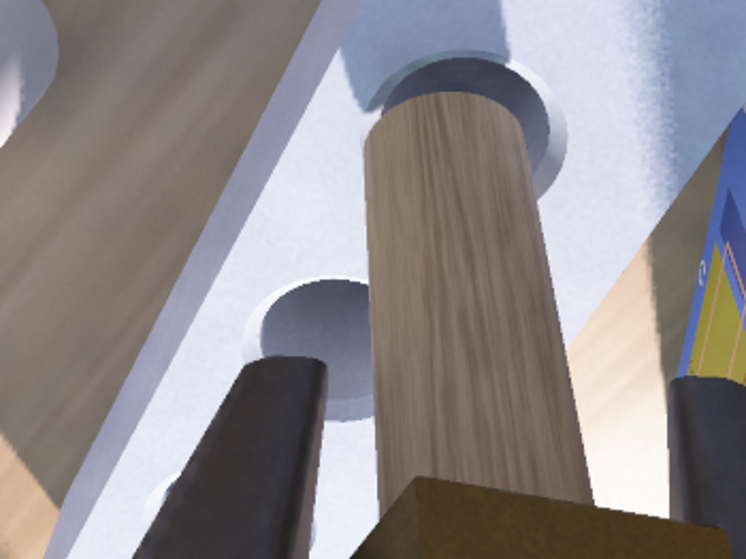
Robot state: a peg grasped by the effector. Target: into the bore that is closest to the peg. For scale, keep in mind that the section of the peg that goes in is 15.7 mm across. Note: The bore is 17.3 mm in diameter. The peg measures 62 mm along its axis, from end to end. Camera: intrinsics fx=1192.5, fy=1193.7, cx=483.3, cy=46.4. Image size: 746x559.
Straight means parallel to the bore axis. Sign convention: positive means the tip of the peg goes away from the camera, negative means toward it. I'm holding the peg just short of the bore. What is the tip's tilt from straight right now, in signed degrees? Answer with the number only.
-12.7
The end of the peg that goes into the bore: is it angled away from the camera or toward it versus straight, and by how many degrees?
Toward the camera, 12.7°
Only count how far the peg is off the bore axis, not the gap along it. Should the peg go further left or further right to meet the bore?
right
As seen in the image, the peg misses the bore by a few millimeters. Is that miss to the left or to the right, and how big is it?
To the left, 1.9 mm
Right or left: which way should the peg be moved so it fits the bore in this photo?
right
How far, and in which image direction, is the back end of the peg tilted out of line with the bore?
5.0° to the right
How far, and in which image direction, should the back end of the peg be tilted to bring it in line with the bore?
5.0° to the left
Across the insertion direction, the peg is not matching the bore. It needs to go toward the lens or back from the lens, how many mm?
Back from the lens, 1.2 mm.
